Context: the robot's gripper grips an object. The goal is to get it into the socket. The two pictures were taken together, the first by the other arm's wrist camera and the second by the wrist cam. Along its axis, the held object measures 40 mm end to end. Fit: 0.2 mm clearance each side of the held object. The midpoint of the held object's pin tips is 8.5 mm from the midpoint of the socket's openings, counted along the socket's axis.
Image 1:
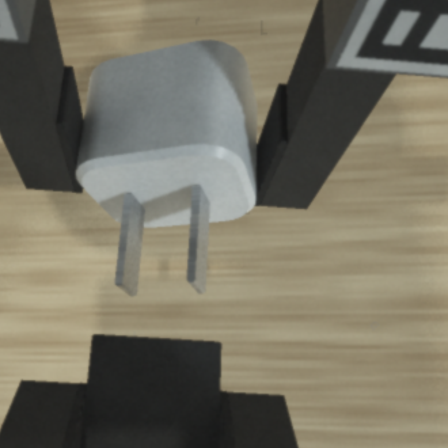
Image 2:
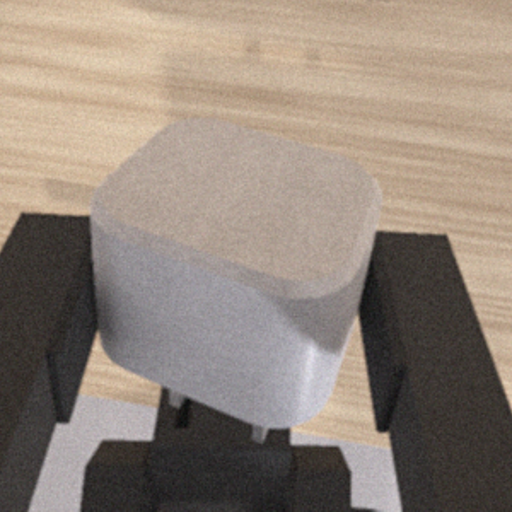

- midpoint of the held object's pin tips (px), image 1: (160, 289)
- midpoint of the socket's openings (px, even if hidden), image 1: (156, 345)
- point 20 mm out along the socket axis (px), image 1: (163, 240)
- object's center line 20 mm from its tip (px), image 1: (168, 185)
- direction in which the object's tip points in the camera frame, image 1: [-0.07, 0.95, -0.29]
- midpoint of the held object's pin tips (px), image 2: (224, 405)
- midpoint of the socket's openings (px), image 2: (224, 407)
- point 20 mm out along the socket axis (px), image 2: (230, 320)
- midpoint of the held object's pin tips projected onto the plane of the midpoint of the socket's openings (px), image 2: (222, 440)
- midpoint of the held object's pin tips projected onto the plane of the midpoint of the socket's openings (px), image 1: (157, 338)

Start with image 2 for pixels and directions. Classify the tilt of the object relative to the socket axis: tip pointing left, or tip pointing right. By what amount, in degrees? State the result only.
left, 1 degree

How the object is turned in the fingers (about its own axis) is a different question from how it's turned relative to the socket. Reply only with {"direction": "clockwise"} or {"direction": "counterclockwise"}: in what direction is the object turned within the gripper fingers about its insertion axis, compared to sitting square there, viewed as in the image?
{"direction": "clockwise"}

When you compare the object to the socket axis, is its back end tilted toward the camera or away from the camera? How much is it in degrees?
0 degrees

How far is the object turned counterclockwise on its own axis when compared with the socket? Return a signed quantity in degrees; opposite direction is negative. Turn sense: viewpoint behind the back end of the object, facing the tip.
-21

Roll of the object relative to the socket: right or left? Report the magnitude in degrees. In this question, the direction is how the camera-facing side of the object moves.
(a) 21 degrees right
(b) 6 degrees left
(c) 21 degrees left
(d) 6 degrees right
c

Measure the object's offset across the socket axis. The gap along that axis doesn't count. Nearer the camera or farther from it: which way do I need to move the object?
Farther from it.

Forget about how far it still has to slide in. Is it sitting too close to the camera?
Yes
